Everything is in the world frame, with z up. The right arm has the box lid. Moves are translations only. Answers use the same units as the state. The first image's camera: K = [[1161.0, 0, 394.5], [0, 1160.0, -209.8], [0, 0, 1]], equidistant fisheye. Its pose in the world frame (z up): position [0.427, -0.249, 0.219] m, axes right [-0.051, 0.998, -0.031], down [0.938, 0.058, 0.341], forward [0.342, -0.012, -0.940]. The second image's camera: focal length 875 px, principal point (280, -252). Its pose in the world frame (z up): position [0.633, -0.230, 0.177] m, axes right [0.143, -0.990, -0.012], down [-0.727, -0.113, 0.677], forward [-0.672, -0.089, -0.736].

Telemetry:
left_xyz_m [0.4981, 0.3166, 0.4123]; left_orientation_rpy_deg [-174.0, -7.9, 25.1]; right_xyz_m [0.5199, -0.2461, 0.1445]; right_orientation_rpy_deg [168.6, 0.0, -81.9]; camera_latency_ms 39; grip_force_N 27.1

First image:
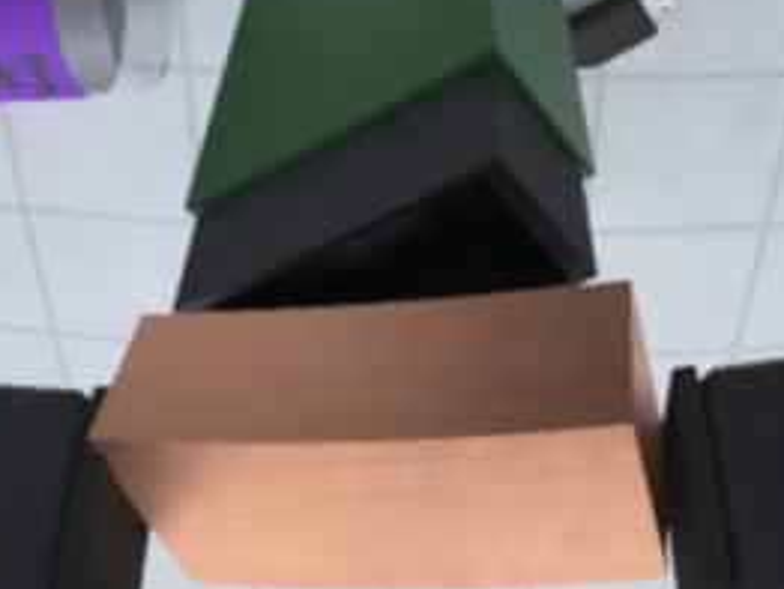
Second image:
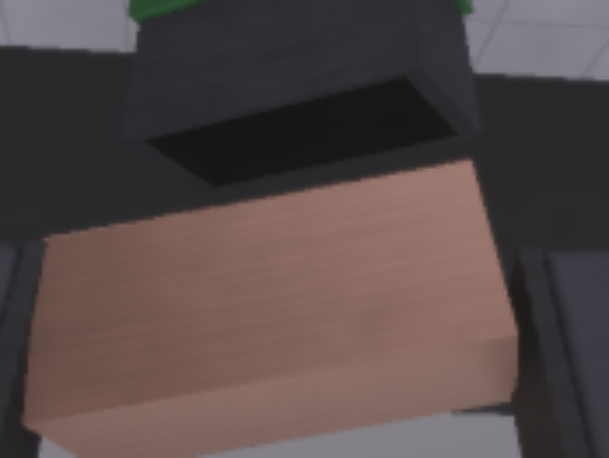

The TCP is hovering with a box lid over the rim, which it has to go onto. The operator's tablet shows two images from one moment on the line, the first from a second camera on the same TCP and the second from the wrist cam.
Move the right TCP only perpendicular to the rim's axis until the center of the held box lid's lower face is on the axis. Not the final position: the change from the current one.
[-0.0001, -0.0033, 0.0000]
